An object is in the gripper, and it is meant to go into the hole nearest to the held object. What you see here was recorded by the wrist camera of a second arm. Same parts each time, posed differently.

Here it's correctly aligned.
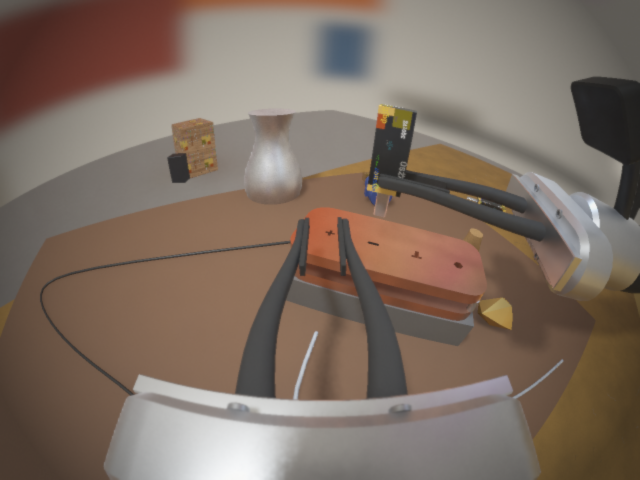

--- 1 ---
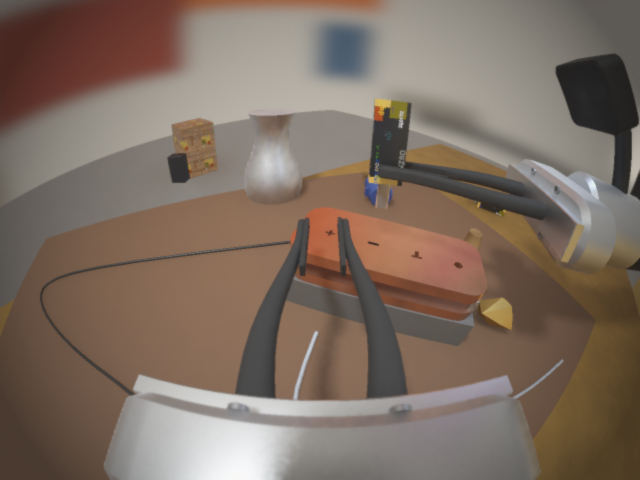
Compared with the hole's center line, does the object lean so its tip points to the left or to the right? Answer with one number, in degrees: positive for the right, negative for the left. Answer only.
3.4
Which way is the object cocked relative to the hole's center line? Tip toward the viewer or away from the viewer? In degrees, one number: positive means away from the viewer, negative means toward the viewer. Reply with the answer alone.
-3.9
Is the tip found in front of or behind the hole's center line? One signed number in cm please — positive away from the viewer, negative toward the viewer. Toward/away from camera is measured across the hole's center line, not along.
0.45
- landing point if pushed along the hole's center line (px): (374, 239)

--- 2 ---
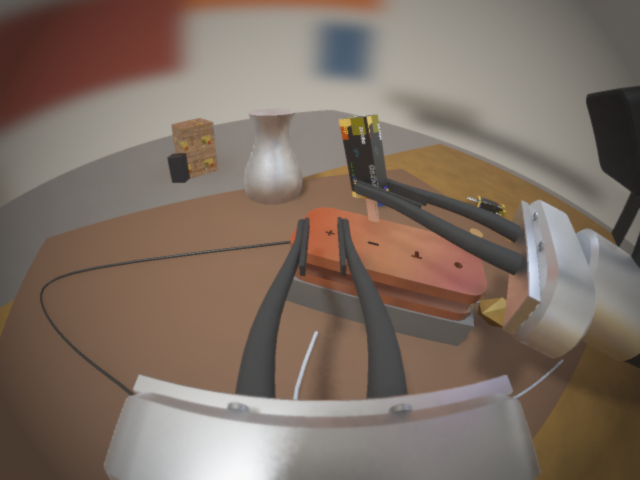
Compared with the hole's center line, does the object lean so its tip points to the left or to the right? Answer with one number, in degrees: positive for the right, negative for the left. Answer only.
16.6
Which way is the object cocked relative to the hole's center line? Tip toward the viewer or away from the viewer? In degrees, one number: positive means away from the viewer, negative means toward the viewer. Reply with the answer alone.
-3.3
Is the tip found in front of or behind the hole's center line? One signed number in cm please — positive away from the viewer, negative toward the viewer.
0.36
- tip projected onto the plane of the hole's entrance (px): (370, 239)

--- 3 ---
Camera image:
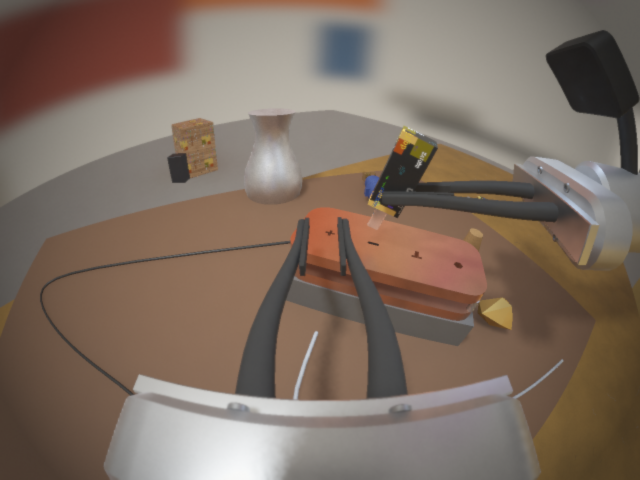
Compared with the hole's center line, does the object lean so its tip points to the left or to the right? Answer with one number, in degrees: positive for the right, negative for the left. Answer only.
-14.0
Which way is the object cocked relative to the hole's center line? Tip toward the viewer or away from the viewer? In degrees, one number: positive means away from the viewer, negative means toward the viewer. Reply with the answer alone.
5.7
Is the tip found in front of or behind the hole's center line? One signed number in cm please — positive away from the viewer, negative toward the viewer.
0.01
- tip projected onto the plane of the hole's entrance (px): (369, 242)

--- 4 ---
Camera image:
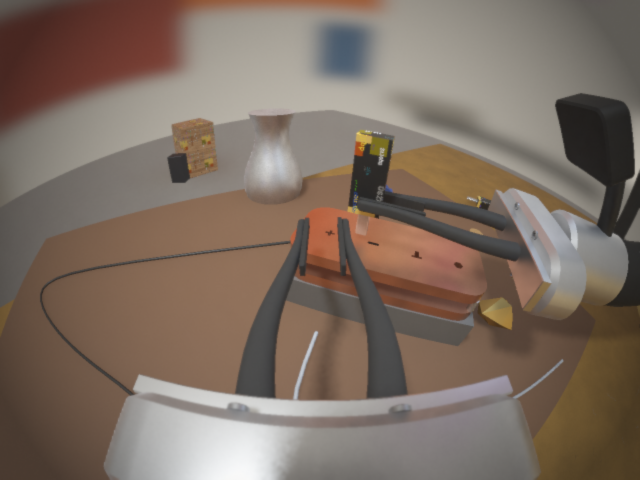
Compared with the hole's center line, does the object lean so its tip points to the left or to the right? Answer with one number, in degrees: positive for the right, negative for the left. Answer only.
0.0
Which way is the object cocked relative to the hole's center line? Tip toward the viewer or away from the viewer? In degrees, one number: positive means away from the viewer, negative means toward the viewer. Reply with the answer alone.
1.4
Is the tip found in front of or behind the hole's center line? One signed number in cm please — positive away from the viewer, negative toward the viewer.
0.07
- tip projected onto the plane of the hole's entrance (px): (359, 240)

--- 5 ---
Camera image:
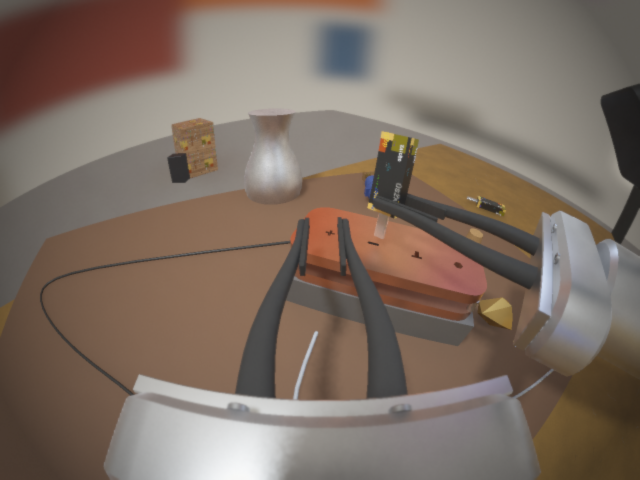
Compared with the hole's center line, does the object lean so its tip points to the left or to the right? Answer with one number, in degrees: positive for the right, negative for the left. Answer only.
-0.8
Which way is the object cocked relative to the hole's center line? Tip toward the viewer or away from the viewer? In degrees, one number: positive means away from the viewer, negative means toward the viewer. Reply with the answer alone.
-11.4
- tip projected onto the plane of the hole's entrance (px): (377, 244)
